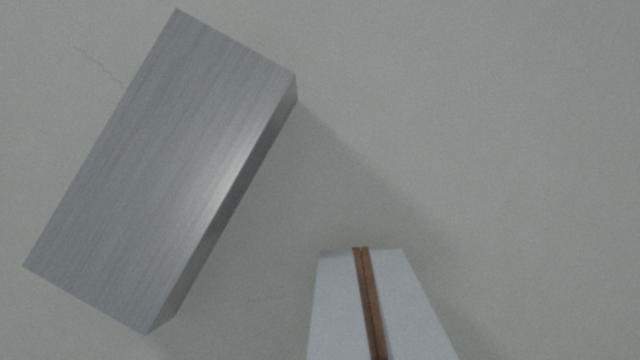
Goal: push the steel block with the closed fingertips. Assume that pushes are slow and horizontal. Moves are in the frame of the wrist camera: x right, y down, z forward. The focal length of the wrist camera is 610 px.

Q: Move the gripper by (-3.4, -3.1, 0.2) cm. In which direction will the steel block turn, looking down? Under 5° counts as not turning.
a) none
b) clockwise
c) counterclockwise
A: c
